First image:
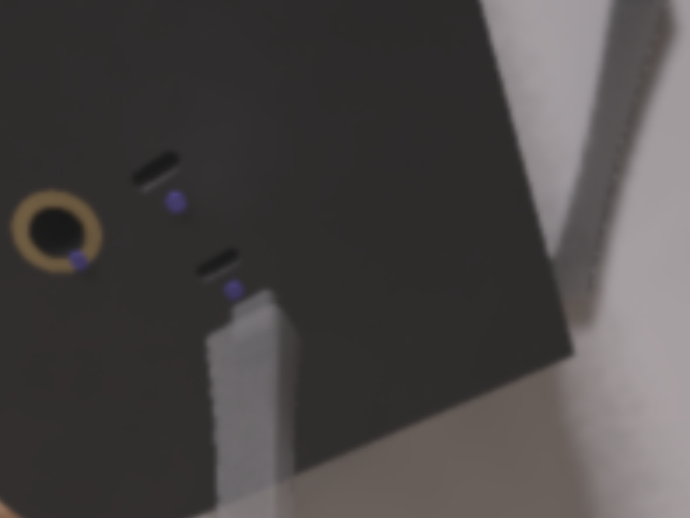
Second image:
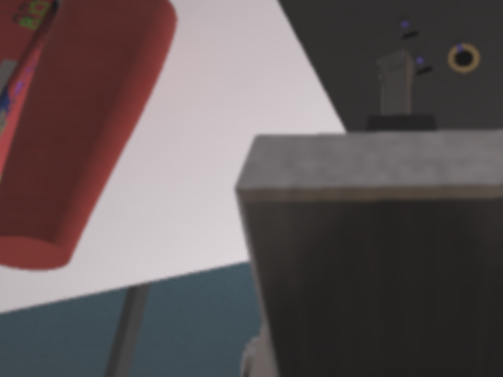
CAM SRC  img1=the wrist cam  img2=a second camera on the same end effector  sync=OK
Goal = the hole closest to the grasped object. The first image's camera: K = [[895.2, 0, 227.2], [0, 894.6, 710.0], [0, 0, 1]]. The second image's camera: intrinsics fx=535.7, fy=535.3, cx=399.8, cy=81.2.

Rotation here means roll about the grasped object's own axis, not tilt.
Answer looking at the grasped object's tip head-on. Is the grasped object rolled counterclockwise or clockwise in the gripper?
Clockwise

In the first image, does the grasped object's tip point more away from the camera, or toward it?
Away
